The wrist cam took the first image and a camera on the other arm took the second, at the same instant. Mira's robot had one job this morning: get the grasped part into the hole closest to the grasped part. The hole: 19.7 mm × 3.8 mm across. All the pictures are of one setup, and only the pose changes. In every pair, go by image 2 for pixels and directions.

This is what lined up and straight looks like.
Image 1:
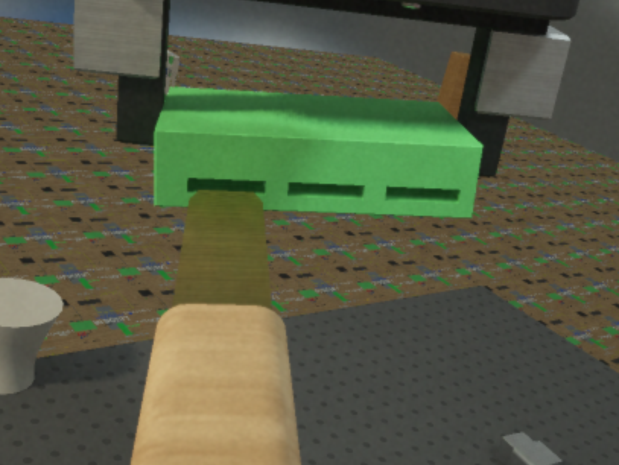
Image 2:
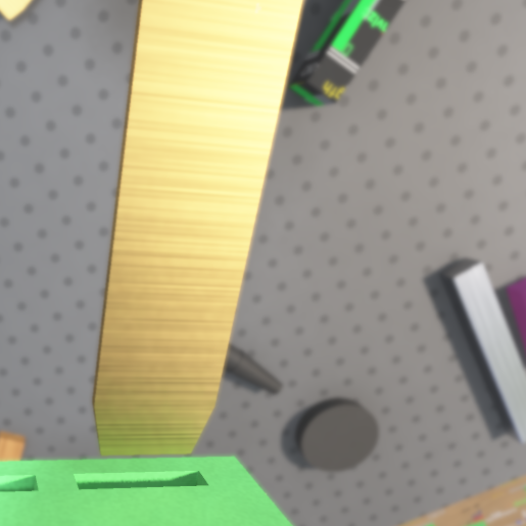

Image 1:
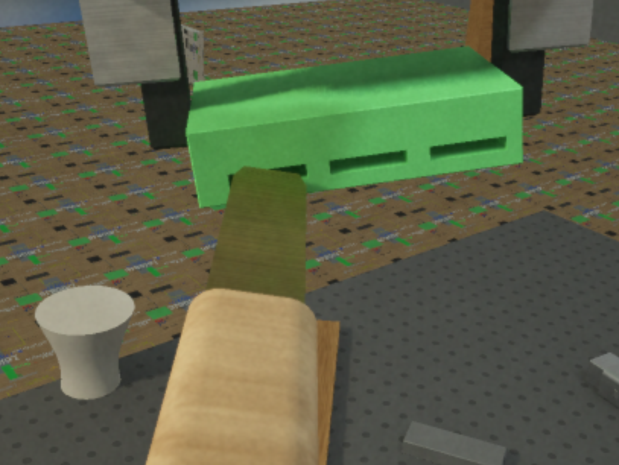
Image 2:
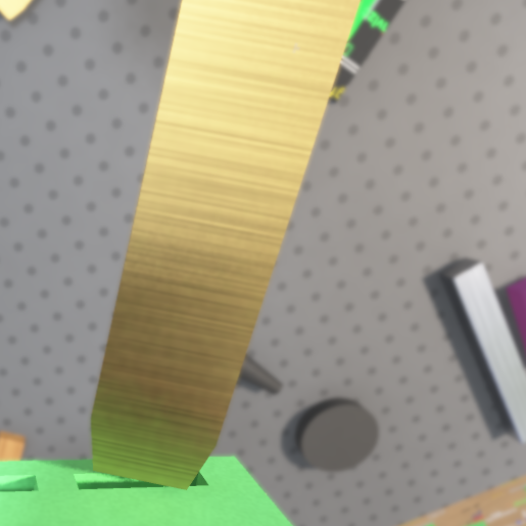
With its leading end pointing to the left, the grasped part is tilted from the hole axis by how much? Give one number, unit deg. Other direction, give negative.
5
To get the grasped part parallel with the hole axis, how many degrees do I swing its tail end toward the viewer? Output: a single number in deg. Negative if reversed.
2

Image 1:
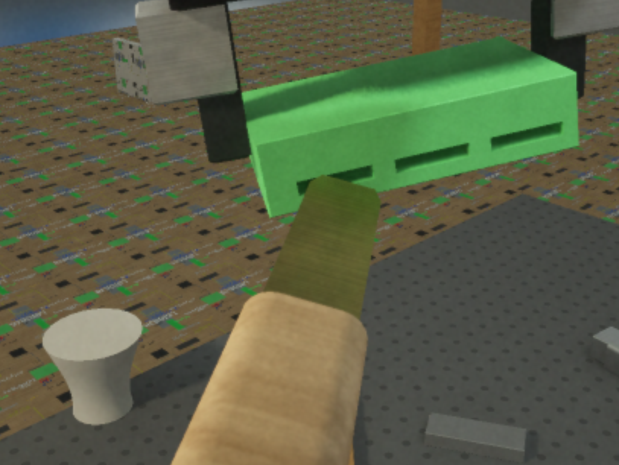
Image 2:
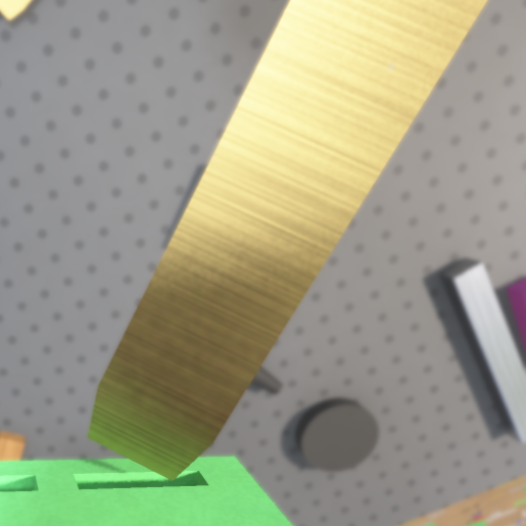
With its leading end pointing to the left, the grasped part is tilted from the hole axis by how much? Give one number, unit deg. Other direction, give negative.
18

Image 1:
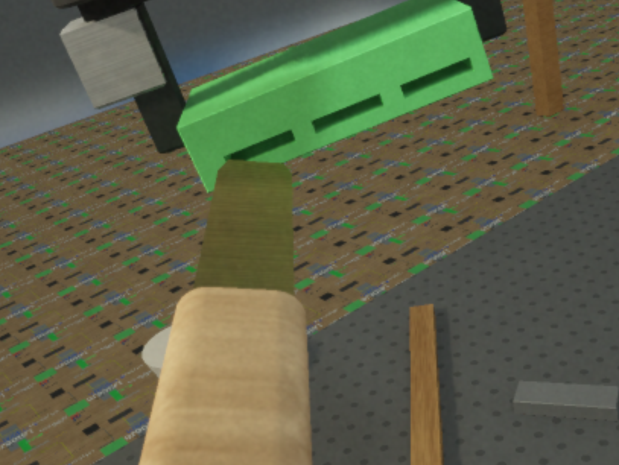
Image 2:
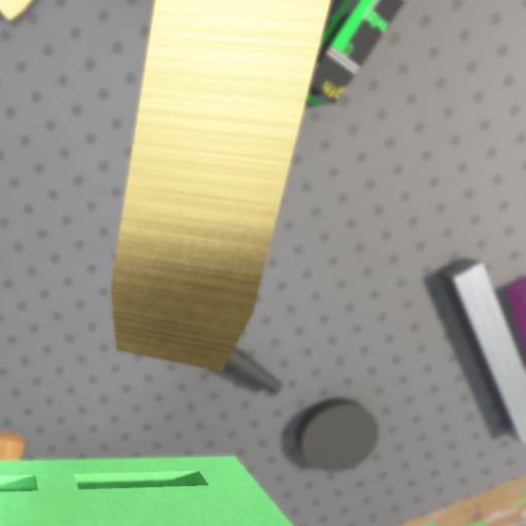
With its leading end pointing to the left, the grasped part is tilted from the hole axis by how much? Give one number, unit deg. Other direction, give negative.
2
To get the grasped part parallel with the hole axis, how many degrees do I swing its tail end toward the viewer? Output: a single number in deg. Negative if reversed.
4
